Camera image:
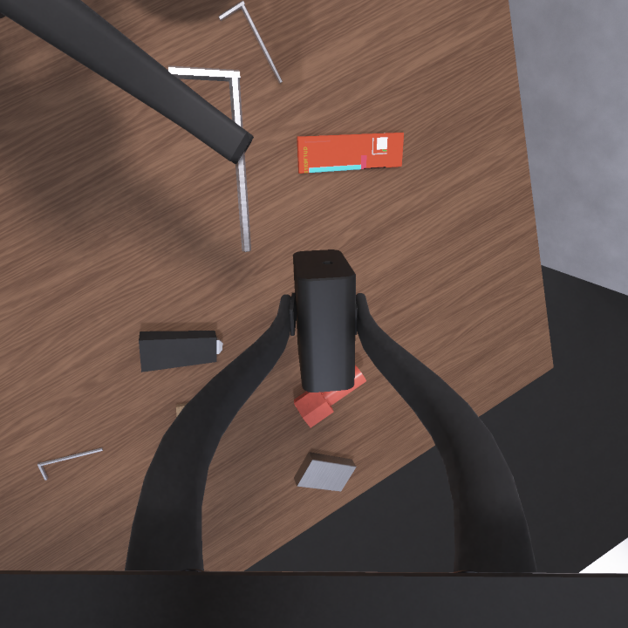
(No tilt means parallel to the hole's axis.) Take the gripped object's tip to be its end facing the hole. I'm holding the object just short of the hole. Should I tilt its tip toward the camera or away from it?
Away from the camera.

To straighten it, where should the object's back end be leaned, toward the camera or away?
It should be leaned toward the camera.

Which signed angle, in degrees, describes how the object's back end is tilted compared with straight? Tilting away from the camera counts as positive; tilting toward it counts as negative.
+4.9°

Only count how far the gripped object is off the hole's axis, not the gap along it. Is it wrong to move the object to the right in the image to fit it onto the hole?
No

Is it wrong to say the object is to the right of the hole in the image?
Yes

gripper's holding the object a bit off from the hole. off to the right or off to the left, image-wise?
to the left

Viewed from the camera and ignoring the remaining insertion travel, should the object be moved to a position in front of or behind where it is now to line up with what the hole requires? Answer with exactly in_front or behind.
in_front
